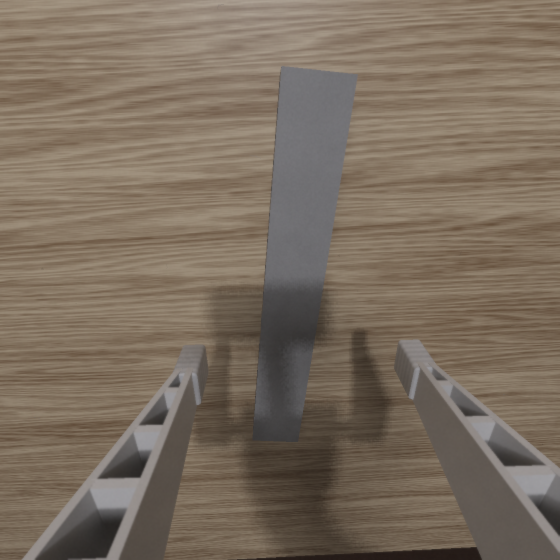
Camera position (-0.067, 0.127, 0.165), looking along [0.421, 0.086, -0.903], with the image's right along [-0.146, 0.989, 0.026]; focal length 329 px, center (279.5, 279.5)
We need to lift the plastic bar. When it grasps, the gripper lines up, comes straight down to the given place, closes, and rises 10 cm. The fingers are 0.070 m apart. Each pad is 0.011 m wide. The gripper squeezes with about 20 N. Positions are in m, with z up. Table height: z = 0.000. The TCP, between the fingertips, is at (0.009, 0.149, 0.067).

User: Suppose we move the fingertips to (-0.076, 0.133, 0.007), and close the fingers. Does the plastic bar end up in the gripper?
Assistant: Yes.

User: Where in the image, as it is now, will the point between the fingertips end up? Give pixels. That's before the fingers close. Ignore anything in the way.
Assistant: (286, 103)

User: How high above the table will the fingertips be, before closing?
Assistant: 0.007 m
